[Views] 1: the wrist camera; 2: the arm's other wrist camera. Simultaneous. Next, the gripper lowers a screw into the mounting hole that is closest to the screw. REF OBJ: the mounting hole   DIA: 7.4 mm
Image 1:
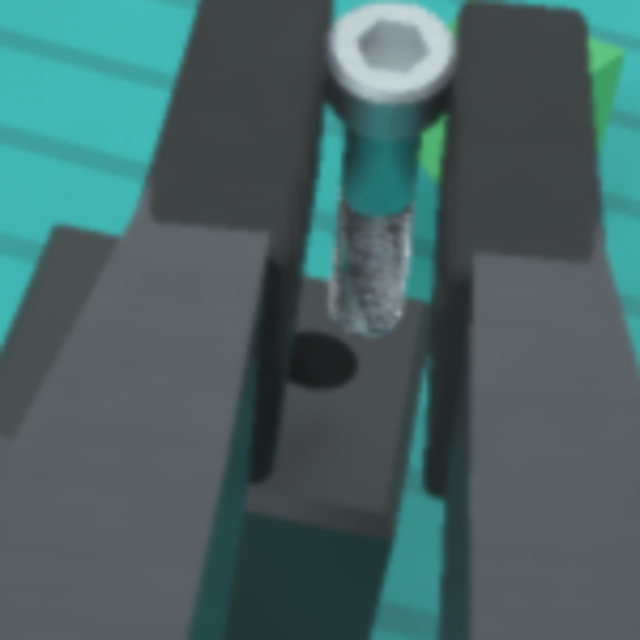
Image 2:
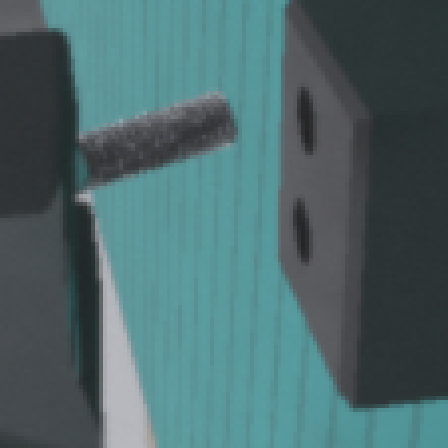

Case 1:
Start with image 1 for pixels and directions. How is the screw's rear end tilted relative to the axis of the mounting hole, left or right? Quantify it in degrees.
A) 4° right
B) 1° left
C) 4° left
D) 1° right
C
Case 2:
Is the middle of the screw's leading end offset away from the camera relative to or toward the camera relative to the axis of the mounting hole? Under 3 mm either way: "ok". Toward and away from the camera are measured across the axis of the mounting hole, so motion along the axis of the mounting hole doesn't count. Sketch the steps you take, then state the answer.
Image 1: tip at x=365, y=308, mounting hole at x=315, y=360
Image 2: tip at x=224, y=118, mounting hole at x=306, y=120
Let g be the gap along the axis, d the offset away from image 1's camera, and s the offset to the right in image 1
s ≈ 3.2 mm
In image 1 it looks 4.9 mm out along the axis: 0.75 g + 0.67 d - 0.01 s = 4.9
In image 2 it looks 8.4 mm out along the axis: 0.97 g + 0.21 d - 0.12 s = 8.4
Solving: g = 9.8 mm, d = -3.7 mm
So: toward
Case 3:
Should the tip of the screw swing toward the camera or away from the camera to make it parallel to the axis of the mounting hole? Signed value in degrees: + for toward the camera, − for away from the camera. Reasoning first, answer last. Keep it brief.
If it were straight, the screw would be seen about 50° from end-on
It's seen about 33° from end-on
Its rear end leans 50 - 33 = 17° toward the camera, so its tip points away from the camera
So: 17
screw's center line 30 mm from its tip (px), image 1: x=389, y=77
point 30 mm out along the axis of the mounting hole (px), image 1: x=374, y=76
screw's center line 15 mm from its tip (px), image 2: x=92, y=160
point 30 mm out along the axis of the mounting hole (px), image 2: x=26, y=147
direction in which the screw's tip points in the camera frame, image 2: [0.89, -0.27, 0.36]
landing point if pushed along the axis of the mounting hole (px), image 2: x=316, y=109
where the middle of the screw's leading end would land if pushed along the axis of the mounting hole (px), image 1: x=345, y=396
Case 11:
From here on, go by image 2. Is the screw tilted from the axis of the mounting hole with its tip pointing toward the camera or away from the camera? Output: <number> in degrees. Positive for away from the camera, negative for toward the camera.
13
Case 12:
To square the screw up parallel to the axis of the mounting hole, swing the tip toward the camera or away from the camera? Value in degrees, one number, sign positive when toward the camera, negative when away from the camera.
13
